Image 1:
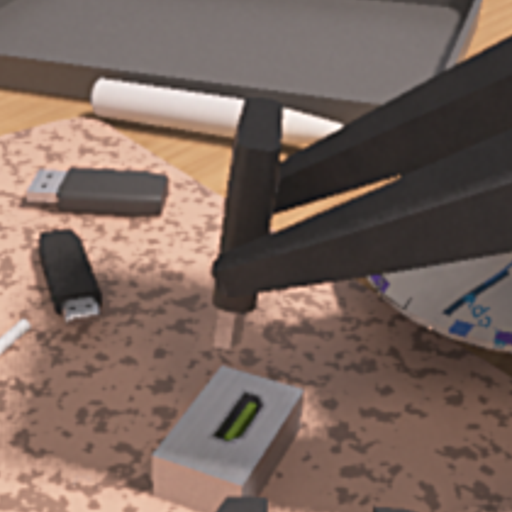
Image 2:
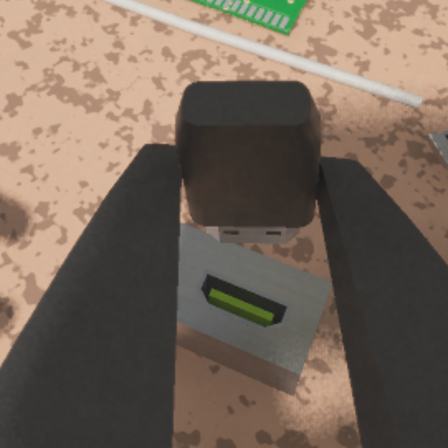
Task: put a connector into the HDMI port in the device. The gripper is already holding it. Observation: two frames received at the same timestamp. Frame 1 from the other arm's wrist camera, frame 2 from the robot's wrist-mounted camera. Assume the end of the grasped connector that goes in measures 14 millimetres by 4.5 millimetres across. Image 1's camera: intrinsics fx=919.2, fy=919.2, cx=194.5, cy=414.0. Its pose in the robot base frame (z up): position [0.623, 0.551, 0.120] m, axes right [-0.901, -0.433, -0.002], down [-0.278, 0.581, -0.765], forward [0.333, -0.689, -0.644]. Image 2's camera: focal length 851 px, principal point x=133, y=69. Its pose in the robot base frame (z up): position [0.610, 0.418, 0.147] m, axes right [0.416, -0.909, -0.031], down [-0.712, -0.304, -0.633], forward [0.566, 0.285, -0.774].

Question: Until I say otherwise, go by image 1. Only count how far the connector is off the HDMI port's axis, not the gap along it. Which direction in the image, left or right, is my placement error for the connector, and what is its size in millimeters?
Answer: Left, 2.4 mm
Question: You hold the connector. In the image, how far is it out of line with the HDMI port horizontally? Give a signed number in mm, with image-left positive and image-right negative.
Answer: +2.4 mm
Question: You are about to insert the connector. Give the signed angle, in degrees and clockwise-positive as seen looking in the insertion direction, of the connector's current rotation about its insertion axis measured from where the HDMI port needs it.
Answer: -20°
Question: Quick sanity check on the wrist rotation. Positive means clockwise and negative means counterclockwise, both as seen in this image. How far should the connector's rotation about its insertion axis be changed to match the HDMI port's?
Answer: 20°
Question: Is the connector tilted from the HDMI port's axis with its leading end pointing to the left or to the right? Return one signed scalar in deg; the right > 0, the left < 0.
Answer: -6
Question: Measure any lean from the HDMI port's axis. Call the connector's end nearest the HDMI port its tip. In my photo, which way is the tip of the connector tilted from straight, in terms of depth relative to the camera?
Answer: Away from the camera
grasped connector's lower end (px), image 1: x=230, y=322
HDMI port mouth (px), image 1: x=240, y=417
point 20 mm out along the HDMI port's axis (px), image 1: x=244, y=328
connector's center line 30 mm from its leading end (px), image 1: x=254, y=168
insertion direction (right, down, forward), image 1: [0.00, 0.77, 0.64]
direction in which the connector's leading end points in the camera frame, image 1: [-0.09, 0.69, 0.72]
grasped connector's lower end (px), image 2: x=252, y=229
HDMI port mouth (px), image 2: x=241, y=302
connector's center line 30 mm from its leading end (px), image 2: x=247, y=133
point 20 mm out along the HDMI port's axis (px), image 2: x=250, y=246
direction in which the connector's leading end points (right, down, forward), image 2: [0.14, 0.55, 0.82]
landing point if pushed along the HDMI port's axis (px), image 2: x=243, y=289
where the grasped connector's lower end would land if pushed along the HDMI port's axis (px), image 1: x=227, y=415
